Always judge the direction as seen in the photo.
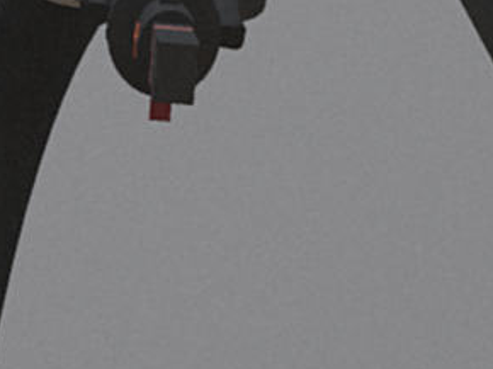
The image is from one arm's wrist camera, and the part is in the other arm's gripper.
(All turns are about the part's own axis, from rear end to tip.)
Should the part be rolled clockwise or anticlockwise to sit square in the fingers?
Clockwise
